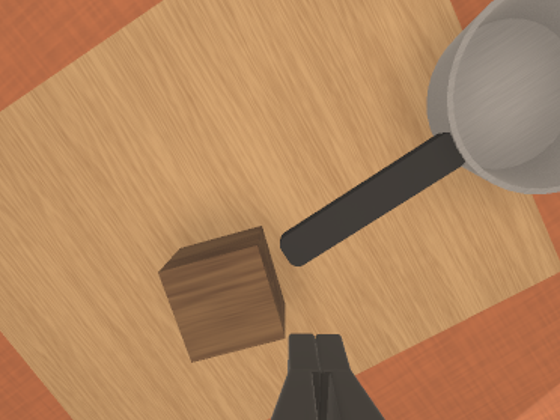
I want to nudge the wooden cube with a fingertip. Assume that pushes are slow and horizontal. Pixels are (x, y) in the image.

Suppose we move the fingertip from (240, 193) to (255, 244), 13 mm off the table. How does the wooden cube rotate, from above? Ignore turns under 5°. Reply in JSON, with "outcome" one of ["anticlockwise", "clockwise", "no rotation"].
{"outcome": "clockwise"}
